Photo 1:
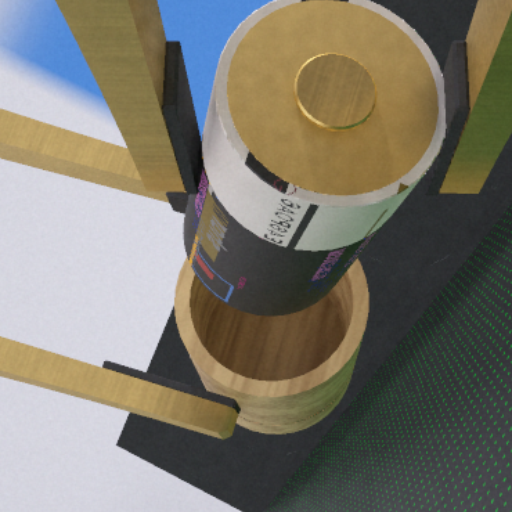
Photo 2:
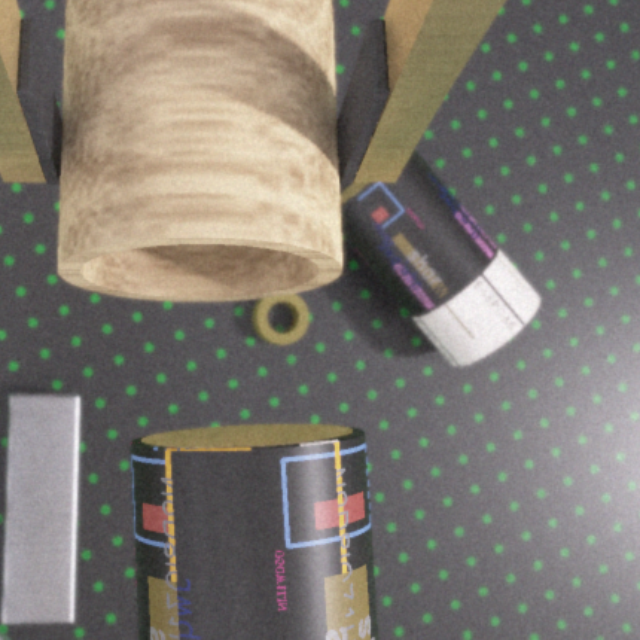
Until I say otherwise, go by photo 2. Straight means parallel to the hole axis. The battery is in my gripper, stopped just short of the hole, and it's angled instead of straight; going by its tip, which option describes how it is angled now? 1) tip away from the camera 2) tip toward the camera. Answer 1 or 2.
2
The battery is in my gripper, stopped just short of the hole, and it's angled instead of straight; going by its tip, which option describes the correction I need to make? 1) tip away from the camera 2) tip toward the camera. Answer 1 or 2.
1
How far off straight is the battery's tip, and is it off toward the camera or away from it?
9.8°, toward the camera
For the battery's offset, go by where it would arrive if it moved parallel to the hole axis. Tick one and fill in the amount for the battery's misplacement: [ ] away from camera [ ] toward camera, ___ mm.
Toward camera, 2.0 mm
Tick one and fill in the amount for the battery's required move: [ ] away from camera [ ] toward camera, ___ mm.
Away from camera, 2.0 mm
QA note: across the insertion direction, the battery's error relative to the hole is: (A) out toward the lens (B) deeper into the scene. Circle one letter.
A
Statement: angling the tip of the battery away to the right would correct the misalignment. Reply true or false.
true
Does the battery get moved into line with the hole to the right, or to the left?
left
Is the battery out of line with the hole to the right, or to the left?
right
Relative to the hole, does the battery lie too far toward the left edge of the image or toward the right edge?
It lies too far toward the right edge.
